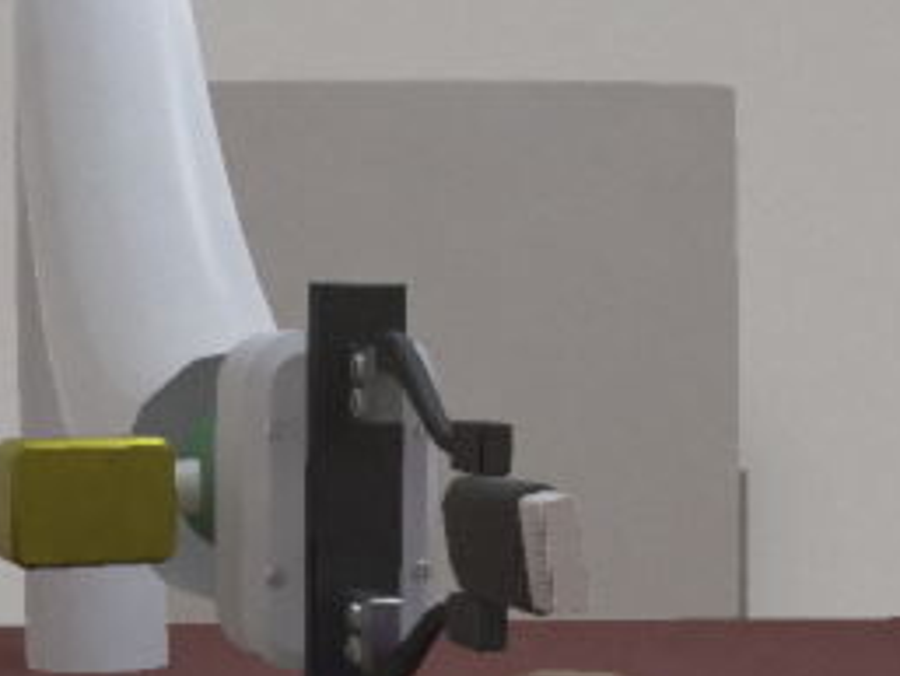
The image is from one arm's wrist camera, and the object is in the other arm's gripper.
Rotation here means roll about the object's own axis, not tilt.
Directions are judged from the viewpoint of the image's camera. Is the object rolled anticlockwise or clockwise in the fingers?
anticlockwise

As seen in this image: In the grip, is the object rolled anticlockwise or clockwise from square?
anticlockwise

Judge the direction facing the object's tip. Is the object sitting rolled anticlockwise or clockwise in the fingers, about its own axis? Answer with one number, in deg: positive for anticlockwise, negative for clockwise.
10

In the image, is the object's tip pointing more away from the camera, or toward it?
toward

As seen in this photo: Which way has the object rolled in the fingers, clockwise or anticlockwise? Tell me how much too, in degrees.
anticlockwise, 10°
